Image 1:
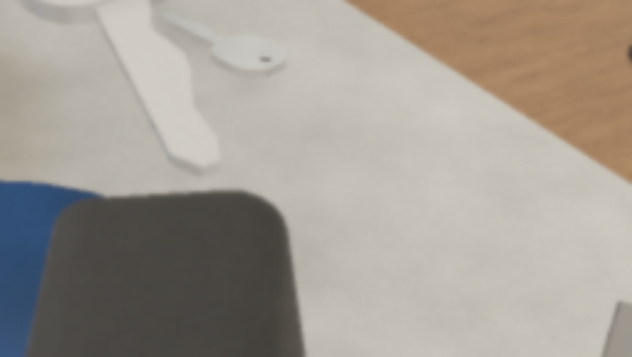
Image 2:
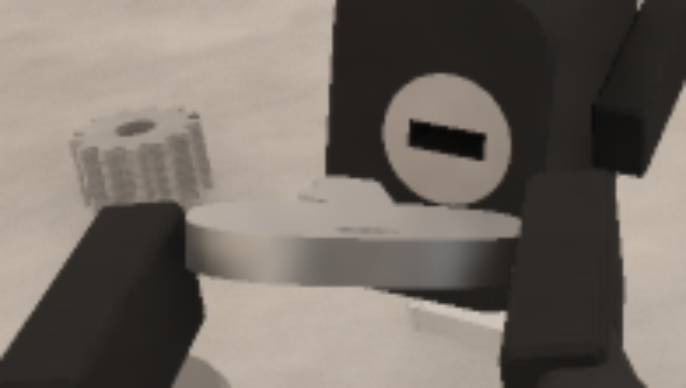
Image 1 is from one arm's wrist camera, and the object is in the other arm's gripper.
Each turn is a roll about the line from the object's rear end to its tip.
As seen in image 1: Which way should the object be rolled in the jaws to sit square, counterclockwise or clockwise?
Clockwise
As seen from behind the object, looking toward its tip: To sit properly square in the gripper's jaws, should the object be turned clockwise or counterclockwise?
Counterclockwise
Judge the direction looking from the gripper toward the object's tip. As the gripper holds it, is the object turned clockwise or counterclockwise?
Clockwise
